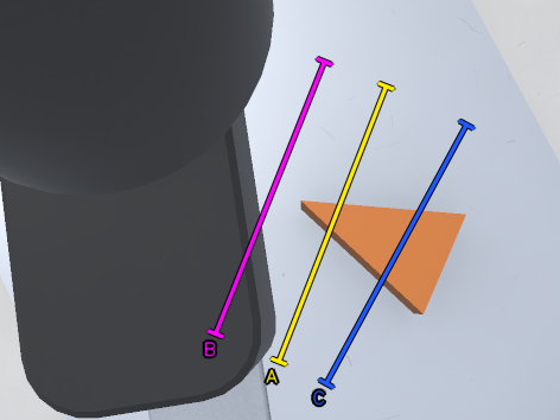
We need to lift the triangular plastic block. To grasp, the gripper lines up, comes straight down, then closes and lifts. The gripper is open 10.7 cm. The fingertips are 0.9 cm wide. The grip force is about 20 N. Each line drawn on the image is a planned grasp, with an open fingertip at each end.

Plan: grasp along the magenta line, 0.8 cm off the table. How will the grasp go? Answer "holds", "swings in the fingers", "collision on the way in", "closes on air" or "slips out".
closes on air
